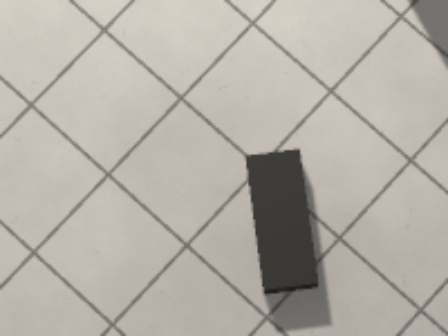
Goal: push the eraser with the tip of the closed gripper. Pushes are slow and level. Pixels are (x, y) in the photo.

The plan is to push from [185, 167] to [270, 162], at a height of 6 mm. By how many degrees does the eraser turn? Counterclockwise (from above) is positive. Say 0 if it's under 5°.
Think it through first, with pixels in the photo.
In the photo, it goes mostly right.
The center of mass is at [281, 221].
The push's line passes above the center of mass.
Pushing right, above the center of mass, turns it clockwise.
Answer: -25
